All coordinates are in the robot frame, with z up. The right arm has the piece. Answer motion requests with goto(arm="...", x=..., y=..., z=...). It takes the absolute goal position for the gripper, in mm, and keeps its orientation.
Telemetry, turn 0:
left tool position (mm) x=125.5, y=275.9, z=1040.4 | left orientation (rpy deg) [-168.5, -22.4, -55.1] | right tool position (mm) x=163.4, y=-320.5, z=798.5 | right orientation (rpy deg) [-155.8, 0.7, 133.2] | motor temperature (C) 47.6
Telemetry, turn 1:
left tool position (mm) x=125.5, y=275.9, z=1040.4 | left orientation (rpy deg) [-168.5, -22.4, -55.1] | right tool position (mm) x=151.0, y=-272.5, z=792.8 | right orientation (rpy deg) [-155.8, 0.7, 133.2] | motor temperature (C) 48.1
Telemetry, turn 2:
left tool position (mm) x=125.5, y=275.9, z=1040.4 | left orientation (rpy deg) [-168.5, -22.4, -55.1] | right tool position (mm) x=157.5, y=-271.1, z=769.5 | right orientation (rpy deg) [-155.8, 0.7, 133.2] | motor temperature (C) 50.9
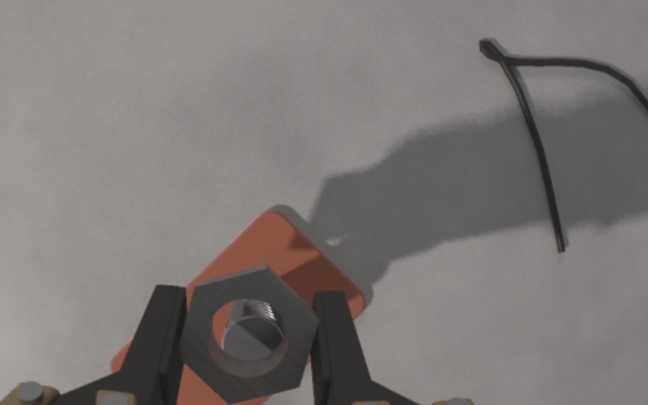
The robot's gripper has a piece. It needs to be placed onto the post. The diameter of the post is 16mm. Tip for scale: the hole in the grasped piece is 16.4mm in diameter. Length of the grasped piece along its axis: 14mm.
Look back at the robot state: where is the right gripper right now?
x=157.5, y=-271.1, z=769.5
